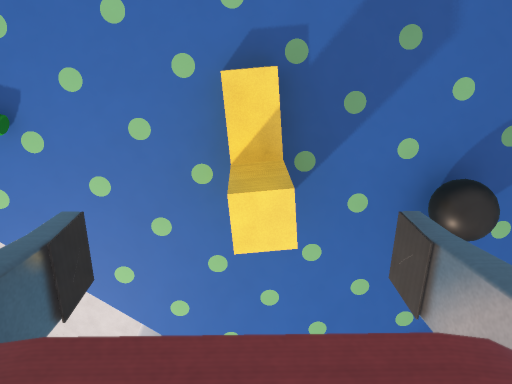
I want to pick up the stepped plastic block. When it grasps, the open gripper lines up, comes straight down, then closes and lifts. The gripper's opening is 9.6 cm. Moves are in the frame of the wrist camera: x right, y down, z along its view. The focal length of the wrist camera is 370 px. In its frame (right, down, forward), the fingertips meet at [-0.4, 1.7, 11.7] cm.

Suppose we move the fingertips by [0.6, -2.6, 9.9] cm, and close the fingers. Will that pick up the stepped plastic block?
Yes.

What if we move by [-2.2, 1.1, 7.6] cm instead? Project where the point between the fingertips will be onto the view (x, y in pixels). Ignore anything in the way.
[206, 245]

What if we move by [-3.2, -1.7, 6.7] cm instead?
[184, 191]
